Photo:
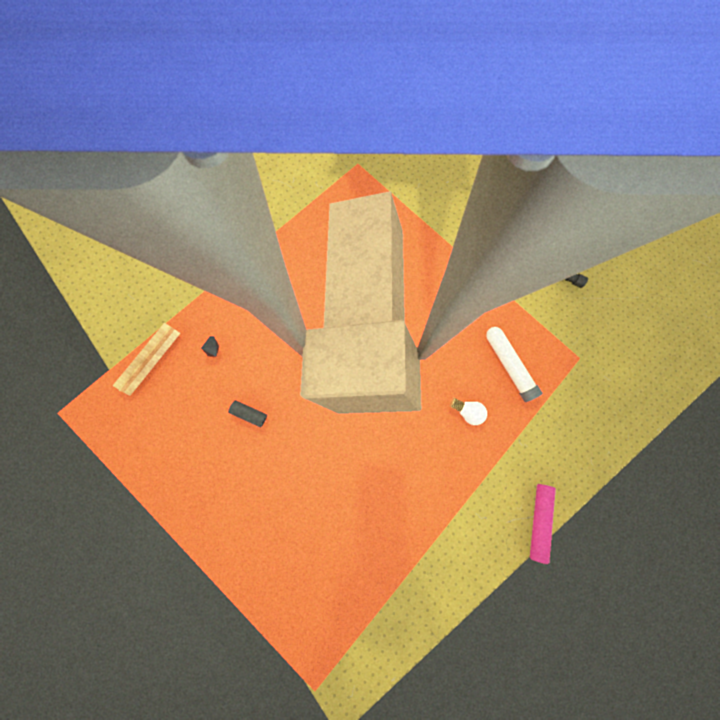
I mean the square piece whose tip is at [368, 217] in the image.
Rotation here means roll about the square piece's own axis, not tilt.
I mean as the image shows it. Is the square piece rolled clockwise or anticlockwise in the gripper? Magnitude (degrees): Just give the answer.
Anticlockwise, 17°
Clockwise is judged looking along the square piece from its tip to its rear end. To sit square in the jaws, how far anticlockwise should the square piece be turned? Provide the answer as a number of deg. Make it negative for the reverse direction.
17
